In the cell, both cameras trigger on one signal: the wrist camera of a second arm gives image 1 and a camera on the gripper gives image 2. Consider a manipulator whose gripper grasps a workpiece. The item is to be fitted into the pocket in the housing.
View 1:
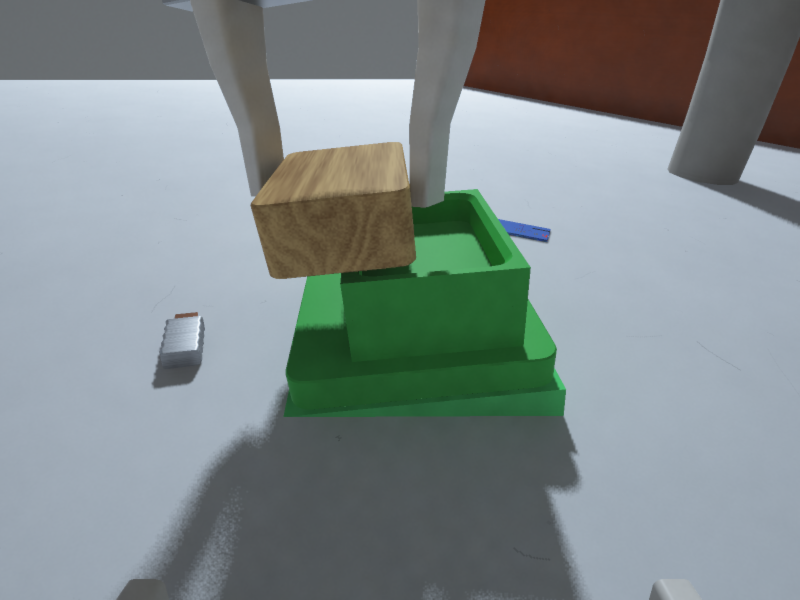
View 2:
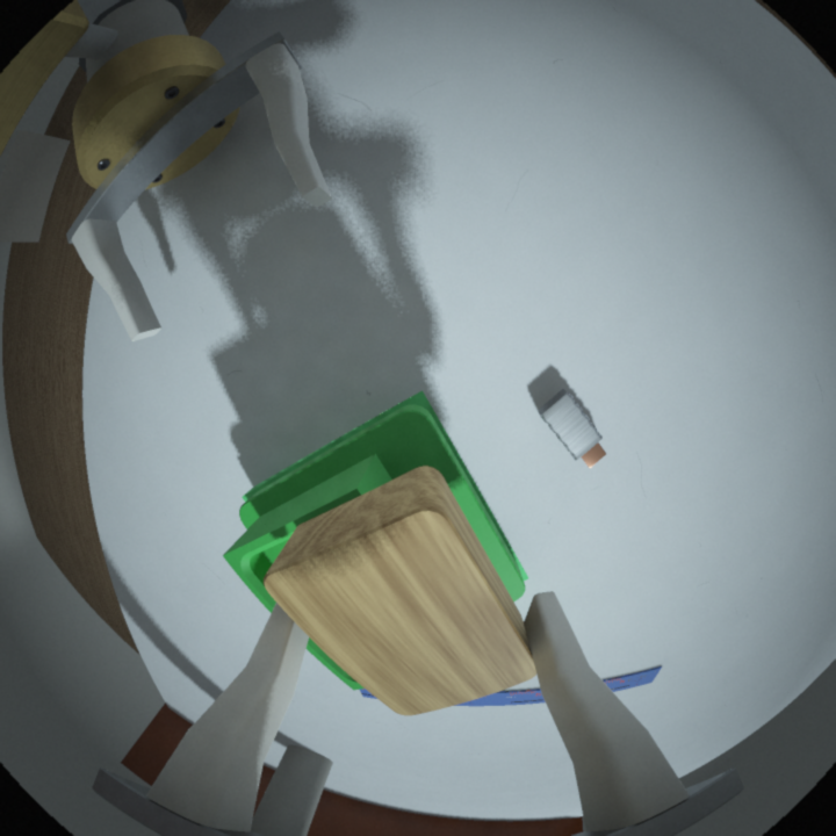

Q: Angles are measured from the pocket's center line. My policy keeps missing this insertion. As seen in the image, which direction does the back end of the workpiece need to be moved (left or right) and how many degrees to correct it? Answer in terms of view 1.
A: Right, 2 degrees

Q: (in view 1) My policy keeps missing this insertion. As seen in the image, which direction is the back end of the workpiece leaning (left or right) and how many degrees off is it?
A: Left, 2 degrees

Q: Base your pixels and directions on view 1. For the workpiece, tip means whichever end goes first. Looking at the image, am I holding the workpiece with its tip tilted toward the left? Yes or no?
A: No

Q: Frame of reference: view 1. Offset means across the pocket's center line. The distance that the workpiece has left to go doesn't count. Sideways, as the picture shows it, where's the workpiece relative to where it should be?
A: Too far left

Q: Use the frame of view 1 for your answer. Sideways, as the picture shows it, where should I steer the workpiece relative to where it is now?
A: Further right

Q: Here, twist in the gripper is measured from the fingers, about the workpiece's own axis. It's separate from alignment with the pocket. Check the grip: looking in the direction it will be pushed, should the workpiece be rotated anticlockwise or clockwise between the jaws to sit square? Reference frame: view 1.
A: It should be rotated clockwise between the jaws.

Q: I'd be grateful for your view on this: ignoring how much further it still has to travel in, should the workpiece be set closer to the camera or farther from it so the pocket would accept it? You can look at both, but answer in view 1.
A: farther

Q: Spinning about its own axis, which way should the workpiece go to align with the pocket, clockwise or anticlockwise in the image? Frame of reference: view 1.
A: It should go anticlockwise.
